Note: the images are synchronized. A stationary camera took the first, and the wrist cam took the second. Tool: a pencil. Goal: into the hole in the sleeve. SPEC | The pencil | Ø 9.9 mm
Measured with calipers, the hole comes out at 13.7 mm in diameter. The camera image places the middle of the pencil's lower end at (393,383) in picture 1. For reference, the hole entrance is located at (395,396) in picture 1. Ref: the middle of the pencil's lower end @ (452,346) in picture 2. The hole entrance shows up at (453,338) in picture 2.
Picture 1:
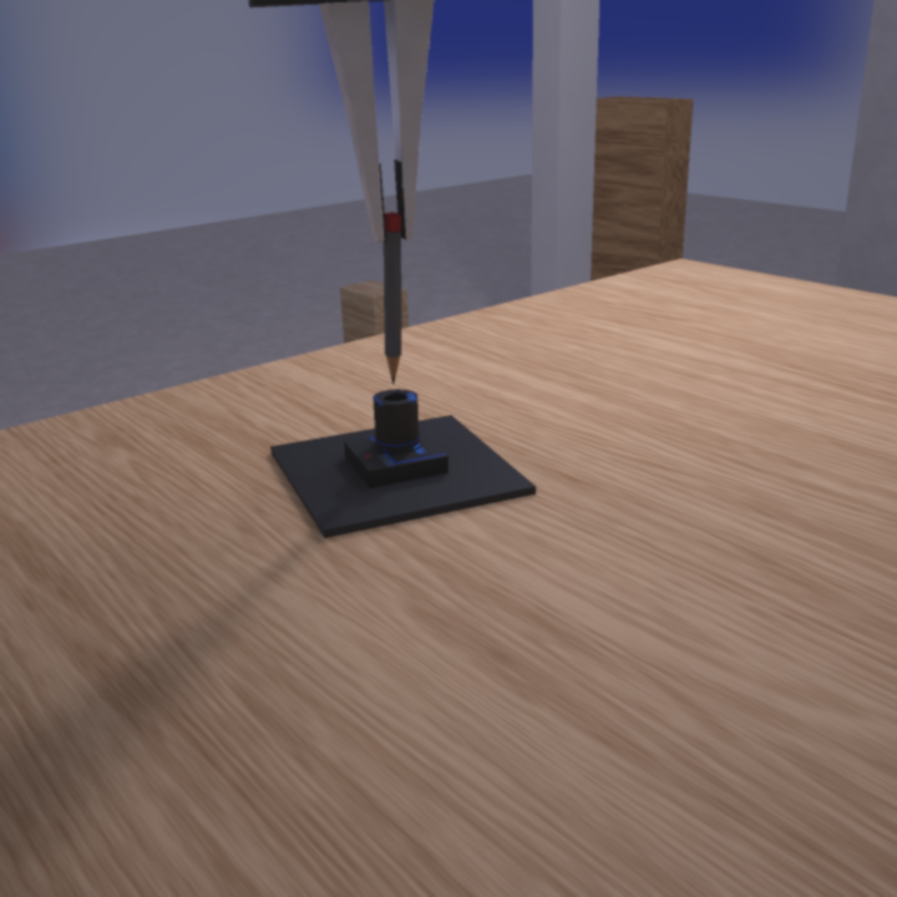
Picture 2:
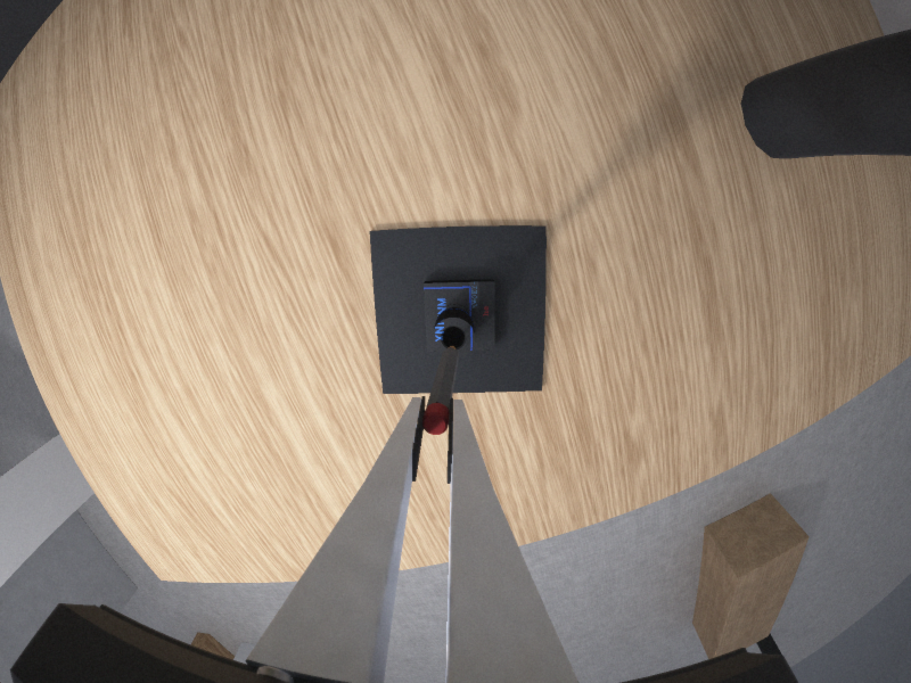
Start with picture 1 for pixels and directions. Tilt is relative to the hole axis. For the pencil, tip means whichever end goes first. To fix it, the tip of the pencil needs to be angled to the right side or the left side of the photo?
It needs to be angled to the right side.
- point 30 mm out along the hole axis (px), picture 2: (451,354)
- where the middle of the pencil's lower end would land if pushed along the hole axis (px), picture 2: (453,342)
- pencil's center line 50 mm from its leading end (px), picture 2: (445,378)

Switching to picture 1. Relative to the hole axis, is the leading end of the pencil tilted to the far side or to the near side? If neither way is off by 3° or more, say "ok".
ok
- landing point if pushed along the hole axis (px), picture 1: (394,394)

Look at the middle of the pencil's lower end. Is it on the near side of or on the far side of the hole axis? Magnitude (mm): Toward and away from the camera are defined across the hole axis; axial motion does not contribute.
far side, 2.8 mm

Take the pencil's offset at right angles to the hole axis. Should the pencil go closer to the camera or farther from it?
Closer
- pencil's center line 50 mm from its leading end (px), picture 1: (392,297)
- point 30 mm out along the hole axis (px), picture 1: (392,345)
